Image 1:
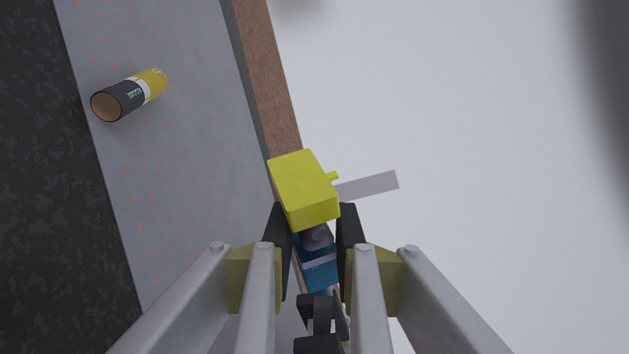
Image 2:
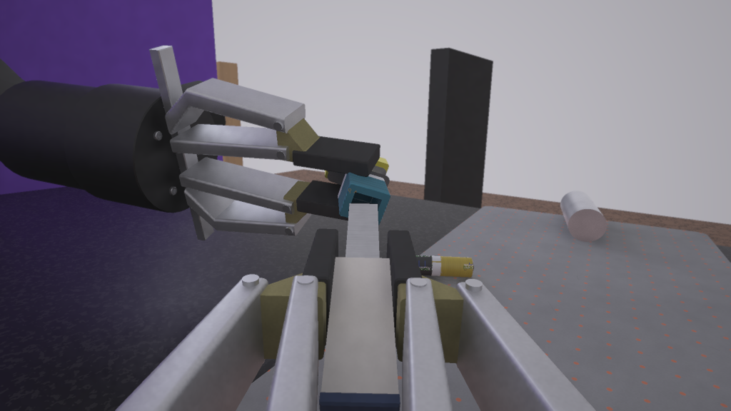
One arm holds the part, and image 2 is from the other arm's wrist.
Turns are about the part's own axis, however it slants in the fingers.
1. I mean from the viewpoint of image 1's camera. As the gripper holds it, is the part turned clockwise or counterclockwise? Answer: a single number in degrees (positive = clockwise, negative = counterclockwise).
-19
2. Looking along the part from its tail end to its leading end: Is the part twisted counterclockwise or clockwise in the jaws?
Counterclockwise
